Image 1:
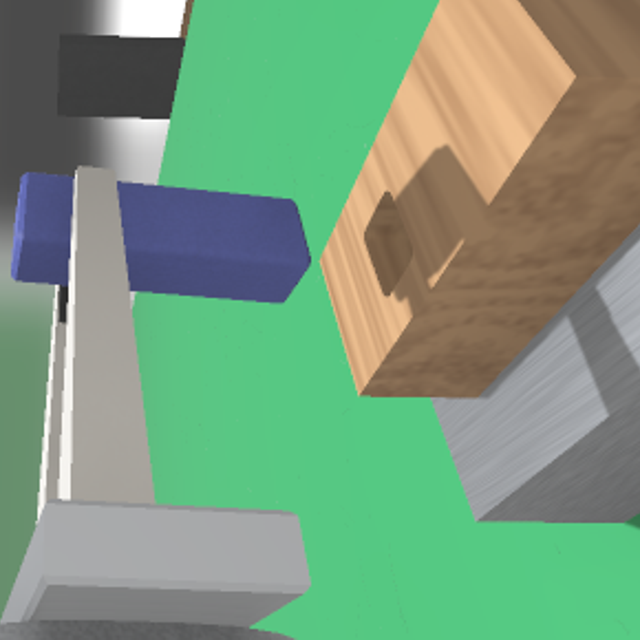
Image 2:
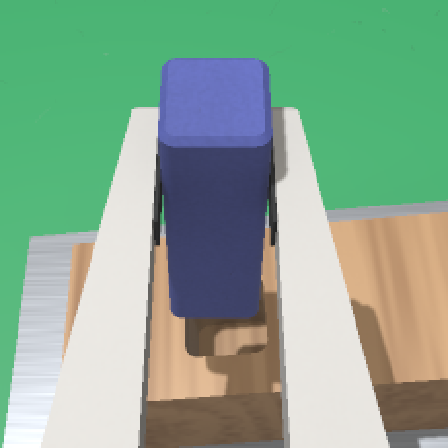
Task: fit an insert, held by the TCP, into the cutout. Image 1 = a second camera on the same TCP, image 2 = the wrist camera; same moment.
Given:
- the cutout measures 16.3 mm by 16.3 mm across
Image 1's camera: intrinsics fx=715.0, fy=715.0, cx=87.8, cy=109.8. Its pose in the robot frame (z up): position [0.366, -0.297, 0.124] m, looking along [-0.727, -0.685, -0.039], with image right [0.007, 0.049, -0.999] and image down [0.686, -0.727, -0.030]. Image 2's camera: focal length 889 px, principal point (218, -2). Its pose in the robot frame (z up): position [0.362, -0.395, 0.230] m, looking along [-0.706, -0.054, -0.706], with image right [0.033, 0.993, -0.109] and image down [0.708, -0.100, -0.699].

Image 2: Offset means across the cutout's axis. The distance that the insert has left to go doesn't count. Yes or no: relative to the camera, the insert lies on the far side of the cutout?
No
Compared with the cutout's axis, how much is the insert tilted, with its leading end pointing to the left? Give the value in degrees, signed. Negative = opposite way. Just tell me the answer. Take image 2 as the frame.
6
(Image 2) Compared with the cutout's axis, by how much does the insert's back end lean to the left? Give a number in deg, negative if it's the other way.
-6
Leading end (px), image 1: (291, 251)
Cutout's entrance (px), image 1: (386, 243)
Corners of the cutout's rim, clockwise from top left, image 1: (387, 185), (415, 253), (385, 302), (362, 235)
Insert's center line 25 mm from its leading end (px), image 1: (166, 239)
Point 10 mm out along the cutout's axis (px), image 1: (337, 242)
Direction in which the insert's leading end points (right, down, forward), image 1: [0.99, 0.11, 0.12]
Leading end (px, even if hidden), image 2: (214, 279)
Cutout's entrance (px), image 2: (225, 314)
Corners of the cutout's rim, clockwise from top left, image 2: (184, 280), (262, 274), (268, 351), (185, 358)
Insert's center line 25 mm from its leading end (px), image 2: (214, 206)
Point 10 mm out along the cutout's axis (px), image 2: (219, 291)
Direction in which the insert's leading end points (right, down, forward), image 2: [0.00, 0.71, 0.71]
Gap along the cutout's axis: 19.8 mm
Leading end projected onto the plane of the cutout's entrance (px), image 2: (225, 326)
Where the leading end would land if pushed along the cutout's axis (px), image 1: (390, 254)
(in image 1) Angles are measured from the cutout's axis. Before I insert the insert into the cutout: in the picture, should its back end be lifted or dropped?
Dropped
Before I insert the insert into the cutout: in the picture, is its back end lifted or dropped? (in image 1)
Lifted
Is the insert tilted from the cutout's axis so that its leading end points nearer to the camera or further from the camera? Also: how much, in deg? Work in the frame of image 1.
5° further
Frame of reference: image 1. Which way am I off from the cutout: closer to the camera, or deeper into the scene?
Closer to the camera.
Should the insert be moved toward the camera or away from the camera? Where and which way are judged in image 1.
away from the camera
